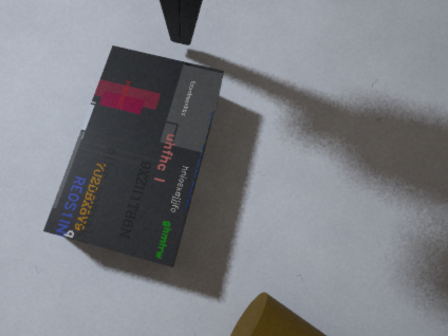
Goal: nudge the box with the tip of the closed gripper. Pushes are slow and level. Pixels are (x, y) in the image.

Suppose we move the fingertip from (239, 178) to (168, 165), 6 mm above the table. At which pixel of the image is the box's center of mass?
(142, 154)

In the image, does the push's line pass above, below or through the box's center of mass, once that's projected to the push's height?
Through it

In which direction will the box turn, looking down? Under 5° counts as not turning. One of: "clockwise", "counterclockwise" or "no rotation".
no rotation
